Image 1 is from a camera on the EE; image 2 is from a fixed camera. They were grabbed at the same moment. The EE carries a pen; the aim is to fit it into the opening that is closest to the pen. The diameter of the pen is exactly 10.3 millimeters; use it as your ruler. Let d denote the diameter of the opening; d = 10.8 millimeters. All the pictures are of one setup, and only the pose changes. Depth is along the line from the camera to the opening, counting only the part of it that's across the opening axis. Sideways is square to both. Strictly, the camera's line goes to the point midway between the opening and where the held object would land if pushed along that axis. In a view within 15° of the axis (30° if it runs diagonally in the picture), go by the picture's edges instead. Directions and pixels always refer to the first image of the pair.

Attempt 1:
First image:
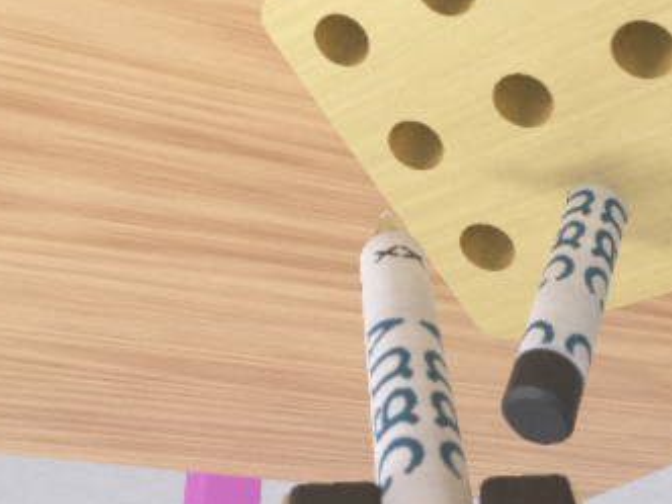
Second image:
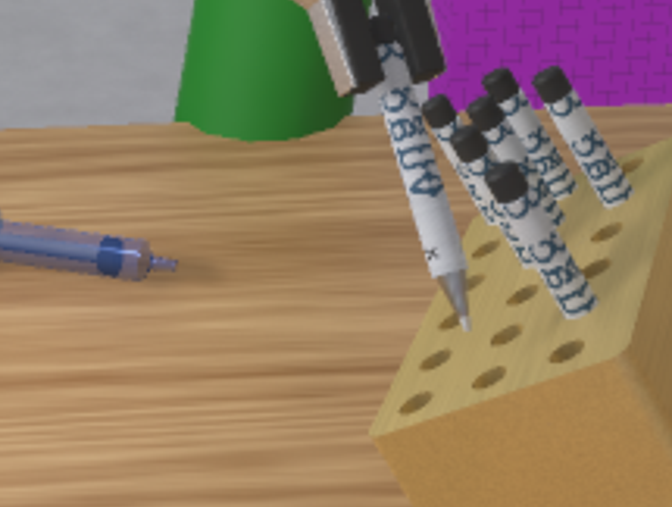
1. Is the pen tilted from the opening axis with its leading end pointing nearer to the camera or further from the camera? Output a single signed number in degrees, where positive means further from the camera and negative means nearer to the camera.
+22
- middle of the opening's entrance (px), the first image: [415, 145]
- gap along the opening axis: 15.3 mm

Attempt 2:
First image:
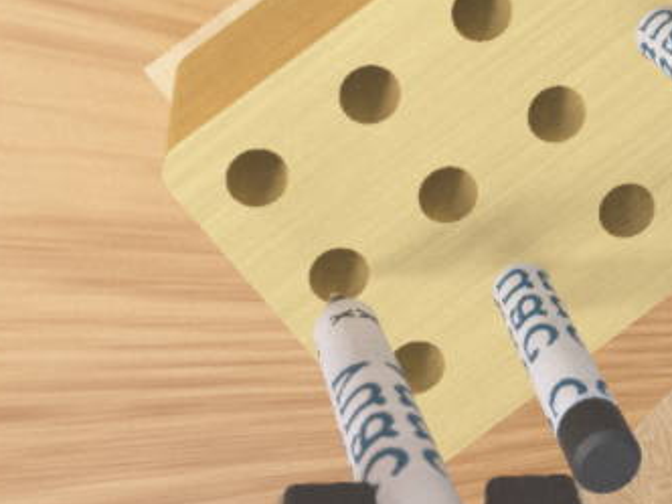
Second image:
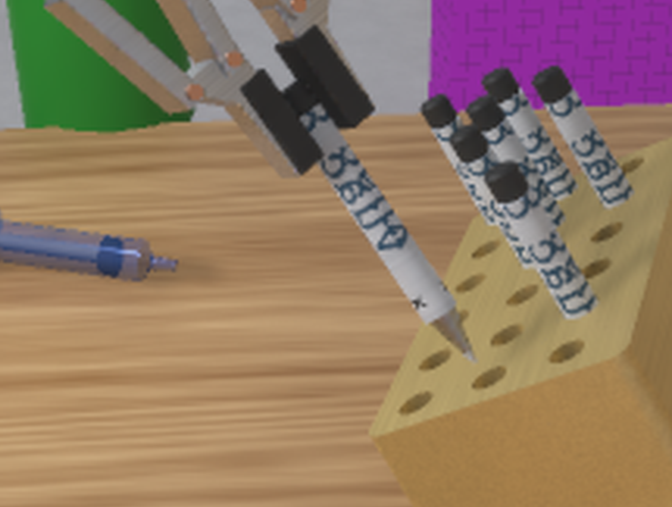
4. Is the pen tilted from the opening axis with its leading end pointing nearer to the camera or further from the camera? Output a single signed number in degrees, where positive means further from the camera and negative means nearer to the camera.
+11
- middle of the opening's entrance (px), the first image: [339, 275]
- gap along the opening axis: 5.9 mm
